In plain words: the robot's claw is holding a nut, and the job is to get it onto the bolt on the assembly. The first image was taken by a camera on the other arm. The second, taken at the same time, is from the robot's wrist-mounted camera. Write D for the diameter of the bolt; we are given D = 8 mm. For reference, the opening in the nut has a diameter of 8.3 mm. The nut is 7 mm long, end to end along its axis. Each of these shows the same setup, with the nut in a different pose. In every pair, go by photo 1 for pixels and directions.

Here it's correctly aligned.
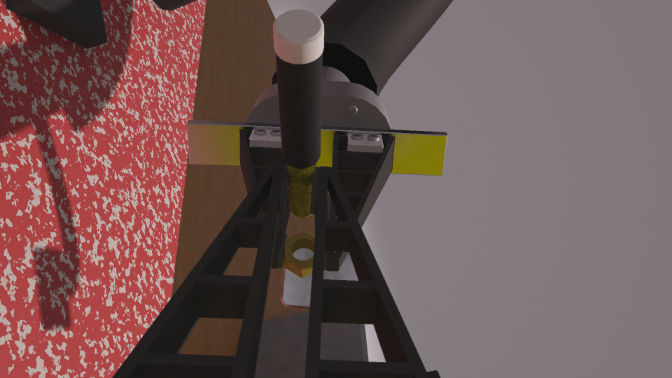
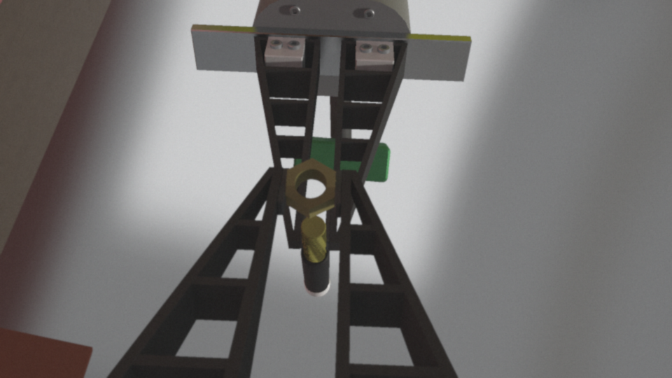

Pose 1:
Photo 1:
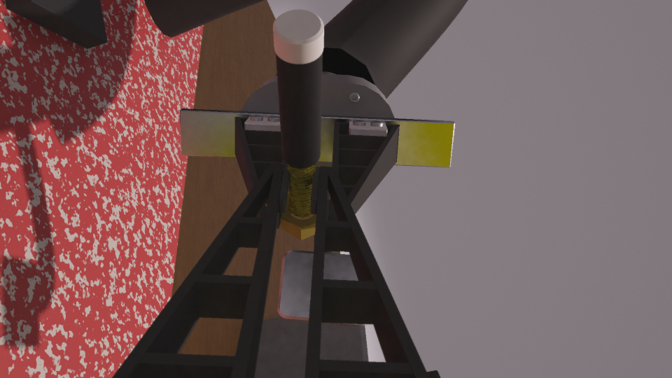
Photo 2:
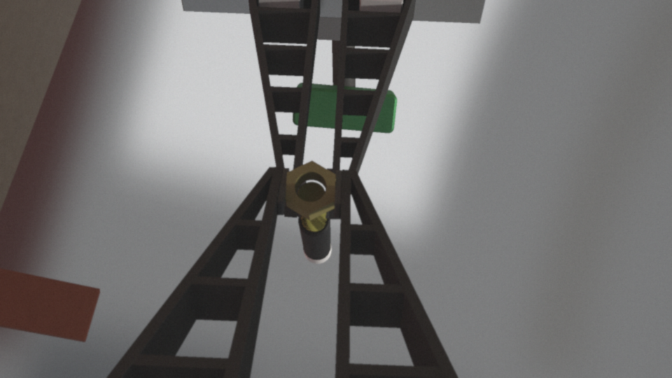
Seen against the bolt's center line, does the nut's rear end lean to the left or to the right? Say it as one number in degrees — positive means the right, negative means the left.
0
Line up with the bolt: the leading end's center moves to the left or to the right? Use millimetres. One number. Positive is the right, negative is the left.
0.0
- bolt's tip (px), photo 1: [302, 207]
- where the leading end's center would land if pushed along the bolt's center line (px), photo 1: [302, 207]
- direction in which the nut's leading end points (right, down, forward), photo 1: [0.03, -0.56, -0.82]

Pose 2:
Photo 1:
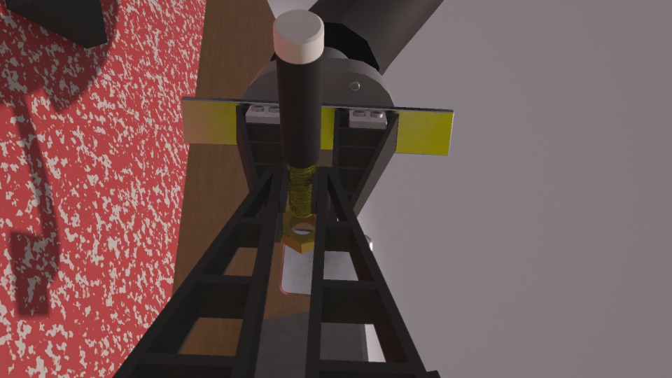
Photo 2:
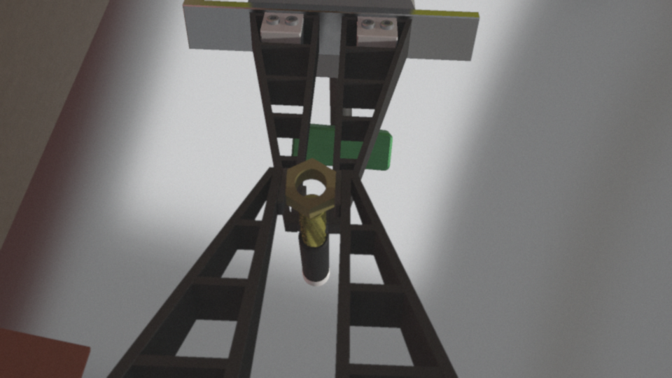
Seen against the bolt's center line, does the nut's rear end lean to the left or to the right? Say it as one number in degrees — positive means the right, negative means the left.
0
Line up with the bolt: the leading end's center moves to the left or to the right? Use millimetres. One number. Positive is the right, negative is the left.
0.0
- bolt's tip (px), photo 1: [302, 207]
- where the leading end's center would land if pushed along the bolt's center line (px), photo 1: [302, 207]
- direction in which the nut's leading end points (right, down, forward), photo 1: [0.03, -0.57, -0.82]

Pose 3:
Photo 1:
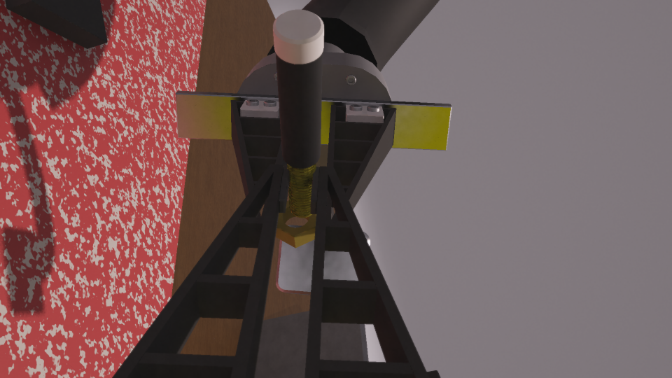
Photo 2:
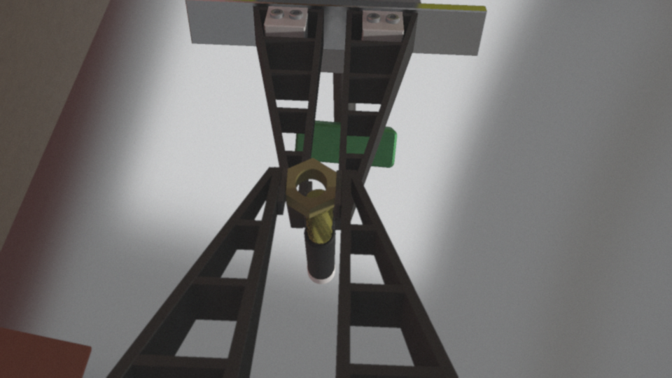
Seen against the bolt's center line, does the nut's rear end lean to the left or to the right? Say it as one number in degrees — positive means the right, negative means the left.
3
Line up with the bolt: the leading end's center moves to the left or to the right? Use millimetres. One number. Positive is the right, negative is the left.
2.1
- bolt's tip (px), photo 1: [302, 207]
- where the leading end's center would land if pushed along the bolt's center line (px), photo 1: [295, 207]
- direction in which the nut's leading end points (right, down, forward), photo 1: [-0.01, -0.57, -0.82]

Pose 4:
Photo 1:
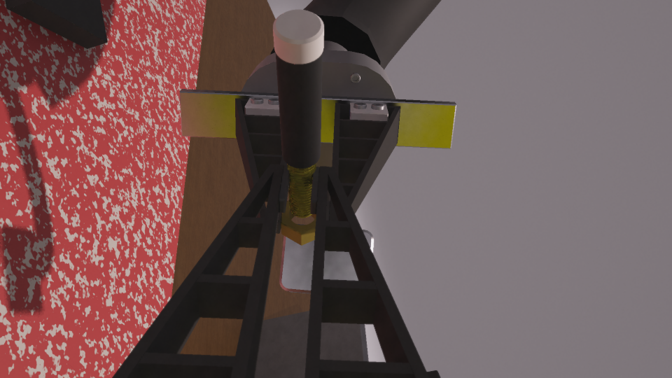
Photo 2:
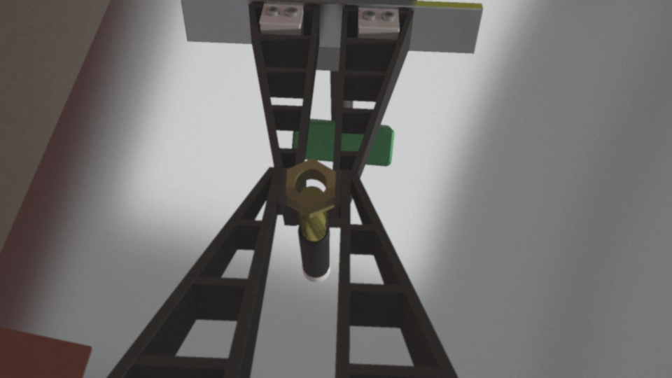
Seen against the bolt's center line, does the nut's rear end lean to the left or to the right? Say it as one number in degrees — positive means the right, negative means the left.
0
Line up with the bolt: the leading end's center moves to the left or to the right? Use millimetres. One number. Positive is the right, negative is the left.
0.0
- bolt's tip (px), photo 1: [302, 207]
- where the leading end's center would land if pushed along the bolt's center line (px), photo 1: [302, 207]
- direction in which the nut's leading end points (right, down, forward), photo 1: [0.03, -0.56, -0.82]

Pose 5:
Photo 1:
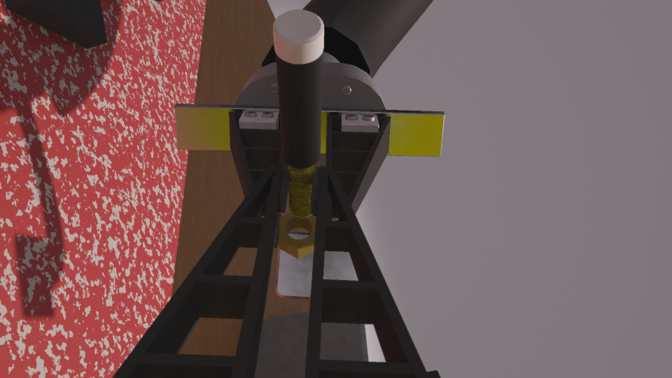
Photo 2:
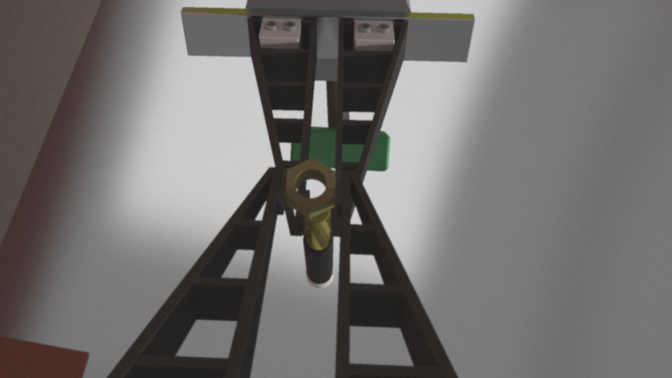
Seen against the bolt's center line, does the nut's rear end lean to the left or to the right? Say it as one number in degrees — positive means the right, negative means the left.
0
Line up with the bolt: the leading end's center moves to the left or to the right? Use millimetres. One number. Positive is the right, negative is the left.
1.3
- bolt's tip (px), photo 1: [302, 207]
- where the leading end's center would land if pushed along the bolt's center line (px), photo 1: [298, 207]
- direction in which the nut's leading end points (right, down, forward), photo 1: [0.03, -0.56, -0.82]
